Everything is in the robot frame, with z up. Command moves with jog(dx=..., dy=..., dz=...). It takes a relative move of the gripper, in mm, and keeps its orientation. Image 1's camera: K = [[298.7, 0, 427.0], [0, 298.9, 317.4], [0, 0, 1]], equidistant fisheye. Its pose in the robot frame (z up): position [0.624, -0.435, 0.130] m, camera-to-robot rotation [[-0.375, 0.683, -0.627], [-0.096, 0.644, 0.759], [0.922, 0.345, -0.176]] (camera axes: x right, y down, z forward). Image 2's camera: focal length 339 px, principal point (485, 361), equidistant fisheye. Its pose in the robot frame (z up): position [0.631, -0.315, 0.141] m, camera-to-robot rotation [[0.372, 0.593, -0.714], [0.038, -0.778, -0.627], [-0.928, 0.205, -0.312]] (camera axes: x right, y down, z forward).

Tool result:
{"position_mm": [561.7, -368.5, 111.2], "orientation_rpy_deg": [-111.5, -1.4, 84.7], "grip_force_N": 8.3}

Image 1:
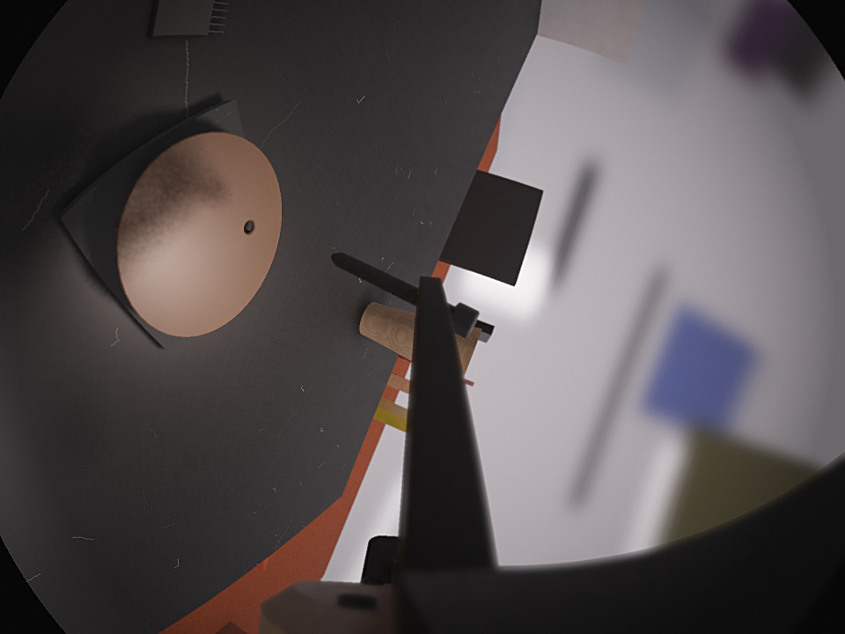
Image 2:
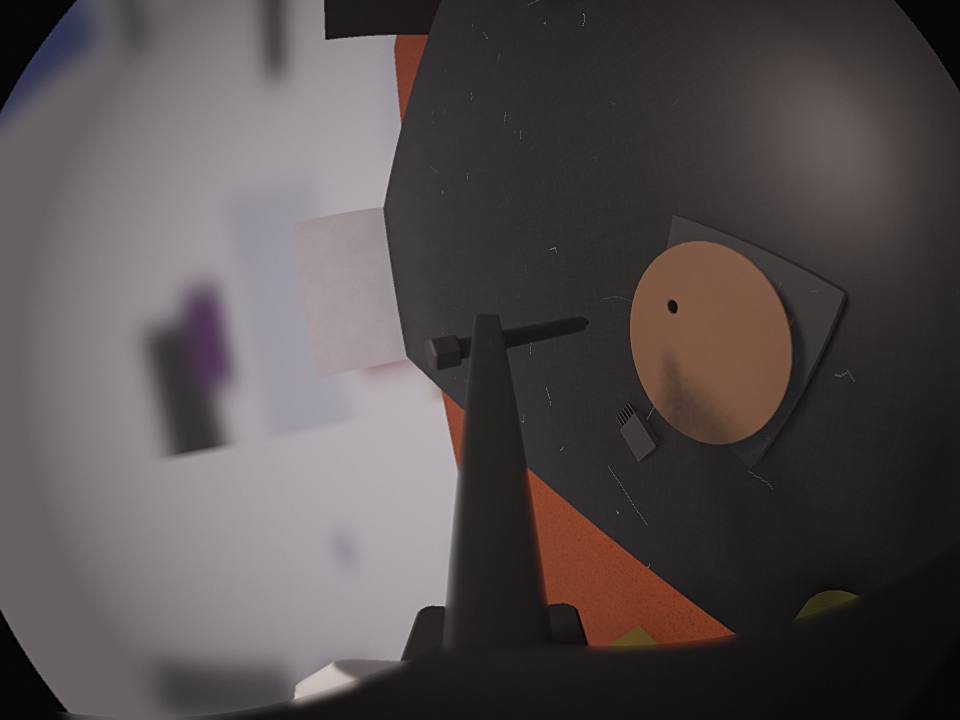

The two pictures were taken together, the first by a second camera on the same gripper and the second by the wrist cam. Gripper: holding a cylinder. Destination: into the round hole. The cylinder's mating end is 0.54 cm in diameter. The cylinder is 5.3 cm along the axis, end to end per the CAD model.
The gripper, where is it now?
[561.7, -368.5, 111.2]
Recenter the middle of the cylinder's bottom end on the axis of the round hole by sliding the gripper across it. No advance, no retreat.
jog(dx=-0.5, dy=-0.8, dz=0.0)
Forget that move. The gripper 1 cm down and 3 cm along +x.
jog(dx=30.0, dy=0.0, dz=-10.0)
